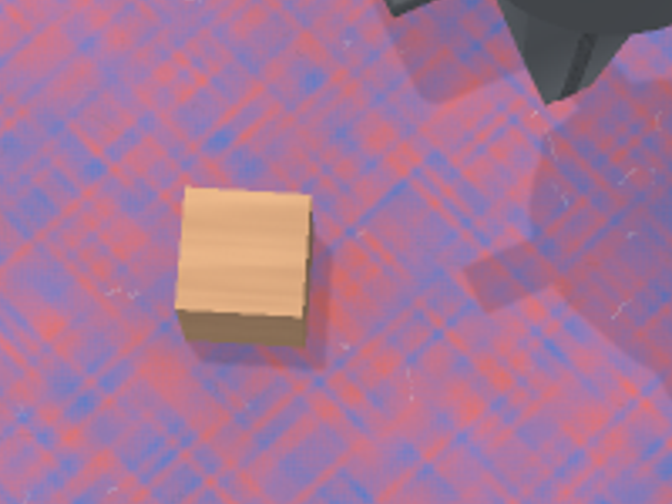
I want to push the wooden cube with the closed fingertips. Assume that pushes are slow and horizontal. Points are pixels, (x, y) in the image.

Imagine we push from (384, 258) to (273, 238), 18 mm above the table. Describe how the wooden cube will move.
It slides, and turns counterclockwise by about 30° (seen from above).
